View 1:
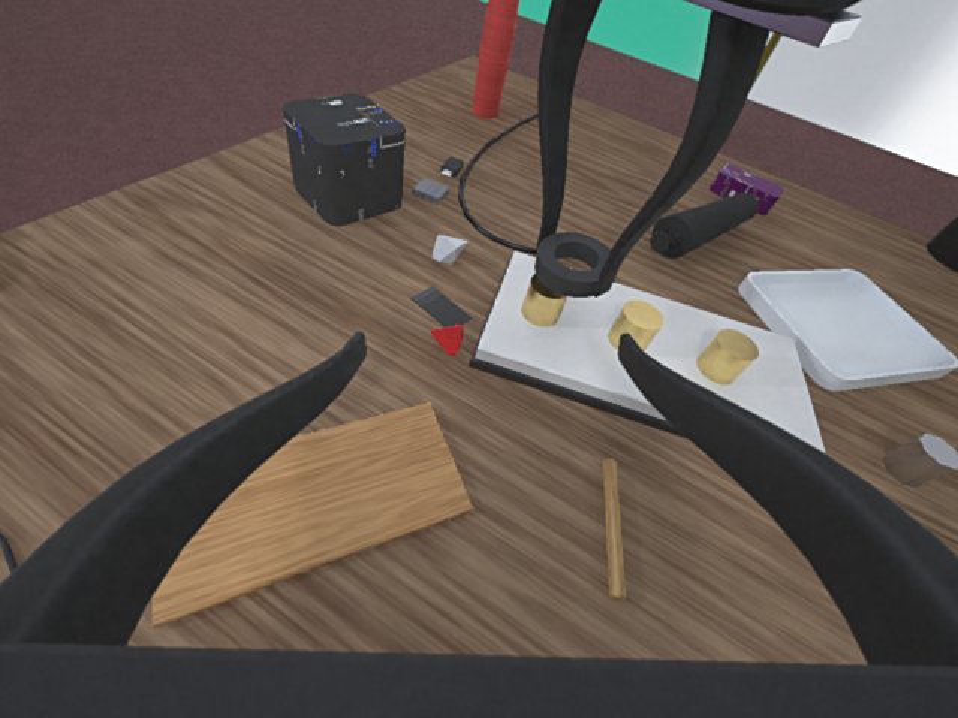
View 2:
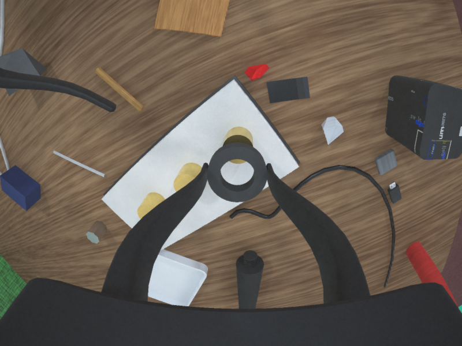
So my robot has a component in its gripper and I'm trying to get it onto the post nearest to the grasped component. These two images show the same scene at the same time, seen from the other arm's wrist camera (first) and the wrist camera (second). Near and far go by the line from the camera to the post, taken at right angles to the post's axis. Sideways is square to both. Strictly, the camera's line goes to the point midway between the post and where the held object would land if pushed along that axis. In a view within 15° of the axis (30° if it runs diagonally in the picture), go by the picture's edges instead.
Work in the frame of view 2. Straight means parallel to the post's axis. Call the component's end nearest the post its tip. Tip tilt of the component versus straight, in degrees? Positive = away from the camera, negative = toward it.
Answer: +5°
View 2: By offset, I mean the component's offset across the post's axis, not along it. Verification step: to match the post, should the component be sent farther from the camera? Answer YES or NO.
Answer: NO
